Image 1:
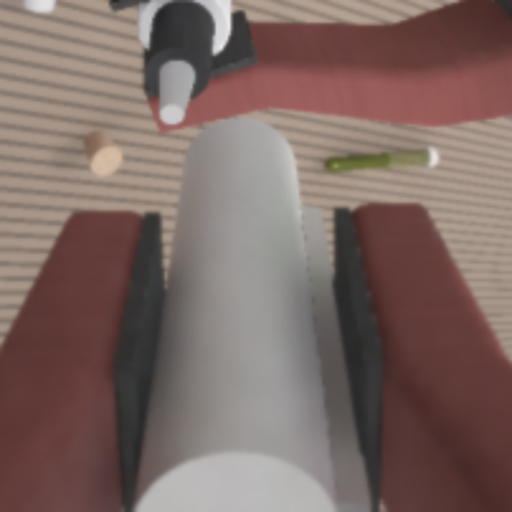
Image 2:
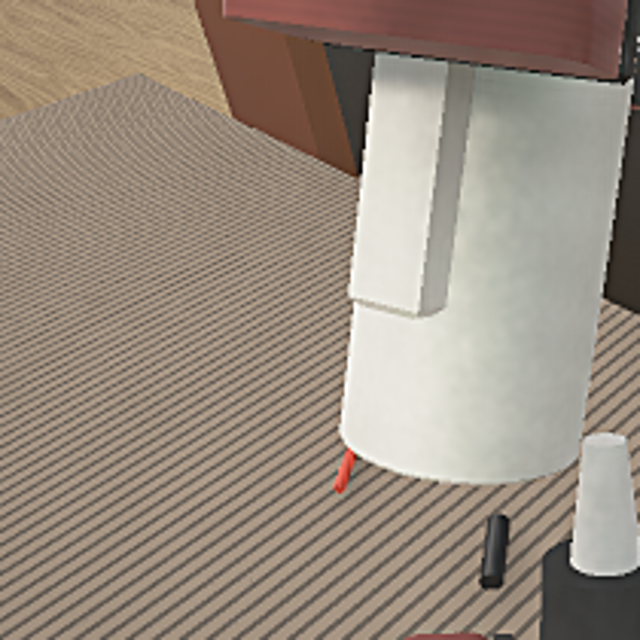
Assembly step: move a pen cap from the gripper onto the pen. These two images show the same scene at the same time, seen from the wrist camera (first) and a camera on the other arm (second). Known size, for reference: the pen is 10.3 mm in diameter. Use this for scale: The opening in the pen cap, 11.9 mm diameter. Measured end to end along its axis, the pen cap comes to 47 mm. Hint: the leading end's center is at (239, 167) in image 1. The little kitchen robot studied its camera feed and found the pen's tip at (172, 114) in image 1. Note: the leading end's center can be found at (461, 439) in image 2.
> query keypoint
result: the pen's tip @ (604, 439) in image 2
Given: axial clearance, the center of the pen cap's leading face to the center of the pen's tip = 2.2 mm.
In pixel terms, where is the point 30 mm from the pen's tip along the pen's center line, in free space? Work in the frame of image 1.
(145, 315)

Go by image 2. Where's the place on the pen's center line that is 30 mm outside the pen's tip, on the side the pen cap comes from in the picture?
(600, 10)

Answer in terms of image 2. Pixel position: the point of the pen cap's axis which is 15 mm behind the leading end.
(492, 205)

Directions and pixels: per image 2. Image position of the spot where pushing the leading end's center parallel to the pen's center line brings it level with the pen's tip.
(462, 473)

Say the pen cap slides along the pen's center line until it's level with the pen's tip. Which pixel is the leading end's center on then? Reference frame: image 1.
(239, 156)

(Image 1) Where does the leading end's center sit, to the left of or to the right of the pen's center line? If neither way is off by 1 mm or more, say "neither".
right

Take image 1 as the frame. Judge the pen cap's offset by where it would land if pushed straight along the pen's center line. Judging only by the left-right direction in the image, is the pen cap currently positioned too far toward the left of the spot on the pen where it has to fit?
No

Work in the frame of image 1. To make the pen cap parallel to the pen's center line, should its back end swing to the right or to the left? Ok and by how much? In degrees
right, 1°

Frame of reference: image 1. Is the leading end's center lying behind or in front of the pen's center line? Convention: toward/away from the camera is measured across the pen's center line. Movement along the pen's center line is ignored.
behind

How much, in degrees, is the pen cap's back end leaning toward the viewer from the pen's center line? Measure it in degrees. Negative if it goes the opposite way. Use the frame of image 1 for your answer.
9

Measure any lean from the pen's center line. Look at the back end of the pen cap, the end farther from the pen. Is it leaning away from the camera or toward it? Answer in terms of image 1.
Toward it
